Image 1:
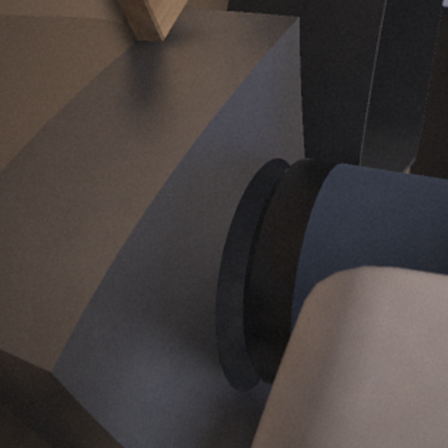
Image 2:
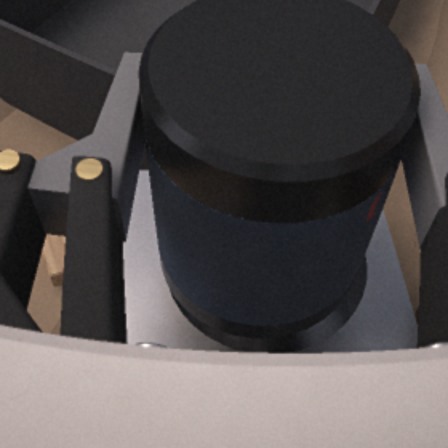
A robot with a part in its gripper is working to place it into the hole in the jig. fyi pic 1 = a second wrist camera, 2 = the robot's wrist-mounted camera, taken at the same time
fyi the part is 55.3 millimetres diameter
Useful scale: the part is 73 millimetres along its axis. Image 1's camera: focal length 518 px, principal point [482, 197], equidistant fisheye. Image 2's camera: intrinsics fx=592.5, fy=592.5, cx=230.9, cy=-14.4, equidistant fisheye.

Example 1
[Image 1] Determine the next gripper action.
Shift the part 2 mm down in the image and 2 mm farther from the camera. Then guide it straight in.
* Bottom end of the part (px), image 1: [283, 270]
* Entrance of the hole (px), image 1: [265, 275]
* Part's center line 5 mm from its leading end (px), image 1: [302, 274]
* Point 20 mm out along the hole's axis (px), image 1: [342, 290]
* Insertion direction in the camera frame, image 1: [-0.99, -0.16, -0.07]
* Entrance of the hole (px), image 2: [267, 261]
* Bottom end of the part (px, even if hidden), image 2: [259, 252]
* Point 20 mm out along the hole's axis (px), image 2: [273, 225]
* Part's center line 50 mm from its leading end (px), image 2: [273, 138]
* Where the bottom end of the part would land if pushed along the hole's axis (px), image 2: [257, 260]
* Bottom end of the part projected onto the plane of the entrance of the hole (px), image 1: [264, 267]
